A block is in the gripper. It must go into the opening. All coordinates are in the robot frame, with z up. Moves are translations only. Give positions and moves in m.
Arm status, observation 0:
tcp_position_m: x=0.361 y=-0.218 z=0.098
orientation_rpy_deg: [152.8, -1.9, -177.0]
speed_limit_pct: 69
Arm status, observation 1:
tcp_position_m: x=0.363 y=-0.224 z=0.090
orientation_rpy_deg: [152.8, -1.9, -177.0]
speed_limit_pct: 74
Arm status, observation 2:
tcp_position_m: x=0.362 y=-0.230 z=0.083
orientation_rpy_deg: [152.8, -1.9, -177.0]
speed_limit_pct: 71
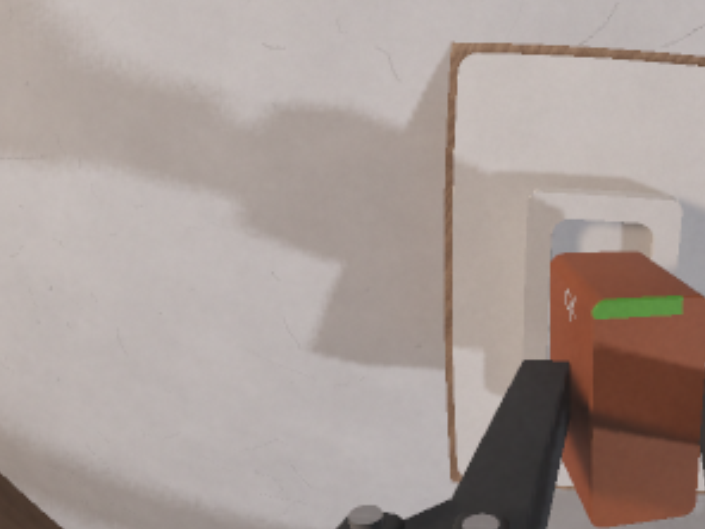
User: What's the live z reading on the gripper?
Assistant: 0.083

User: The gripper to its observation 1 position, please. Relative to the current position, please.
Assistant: x=0.001 y=0.006 z=0.007
